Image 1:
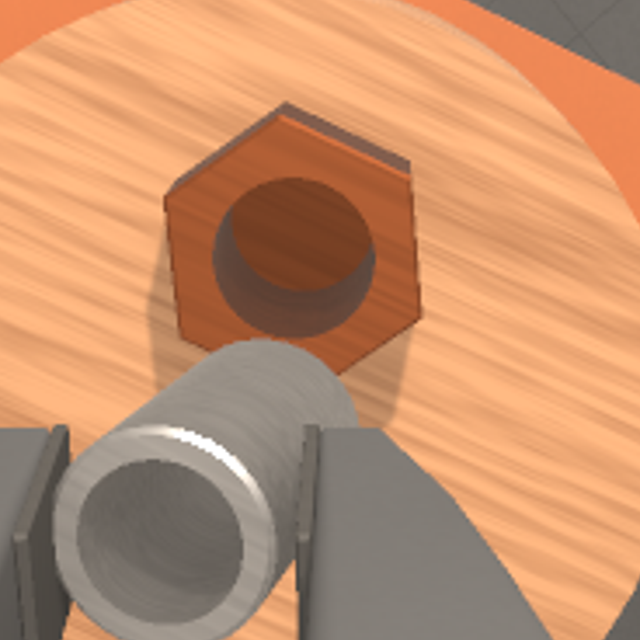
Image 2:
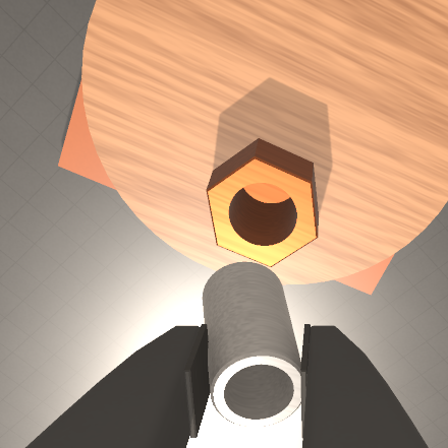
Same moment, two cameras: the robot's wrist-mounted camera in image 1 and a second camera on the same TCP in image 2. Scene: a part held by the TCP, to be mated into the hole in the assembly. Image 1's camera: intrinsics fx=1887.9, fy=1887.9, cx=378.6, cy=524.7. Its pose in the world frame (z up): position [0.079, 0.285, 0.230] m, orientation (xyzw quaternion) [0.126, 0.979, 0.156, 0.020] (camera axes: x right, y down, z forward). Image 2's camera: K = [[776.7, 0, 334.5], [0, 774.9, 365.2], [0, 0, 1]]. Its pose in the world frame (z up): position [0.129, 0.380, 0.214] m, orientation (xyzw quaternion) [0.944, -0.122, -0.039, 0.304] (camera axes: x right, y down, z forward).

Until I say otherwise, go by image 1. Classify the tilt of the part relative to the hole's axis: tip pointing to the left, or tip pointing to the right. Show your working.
Tip at (265, 435)
20 mm back along its center line: (190, 511)
If it were straight, that would be at (246, 519)
The difference has a component of 57.0 px to the left
At about 15.95 px/mm, that's 57.0 / 15.95 = 3.6 mm
Its rear end leans asin(3.6 / 20) = 10° that way, so its tip points to the right
Final answer: right
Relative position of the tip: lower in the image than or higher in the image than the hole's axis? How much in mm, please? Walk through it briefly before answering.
Tip at (265, 435), hole at (293, 259)
Gap along the axis ≈ 44.4 mm
Pushed straight in, it lands at (291, 310)
Its miss has a component of 51.5 px toward the bottom of the picture
Scale that way ≈ 10.46 px/mm
Offset = 51.5 / 10.46 = 4.9 mm
Final answer: 4.9 mm lower
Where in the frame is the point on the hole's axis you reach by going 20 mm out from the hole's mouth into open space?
(283, 301)
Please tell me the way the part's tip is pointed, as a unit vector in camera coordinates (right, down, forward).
[0.18, -0.29, 0.94]
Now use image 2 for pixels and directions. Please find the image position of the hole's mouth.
(262, 215)
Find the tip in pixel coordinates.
(243, 297)
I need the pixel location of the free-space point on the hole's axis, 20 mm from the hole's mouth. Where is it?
(255, 257)
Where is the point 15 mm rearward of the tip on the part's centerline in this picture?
(251, 347)
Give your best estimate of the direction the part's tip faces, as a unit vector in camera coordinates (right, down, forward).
[-0.18, -0.59, 0.79]
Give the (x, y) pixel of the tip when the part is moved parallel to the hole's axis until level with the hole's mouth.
(262, 194)
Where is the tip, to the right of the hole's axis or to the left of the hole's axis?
left
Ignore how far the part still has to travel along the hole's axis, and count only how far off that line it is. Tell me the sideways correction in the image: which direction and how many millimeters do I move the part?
Right, 0.8 mm
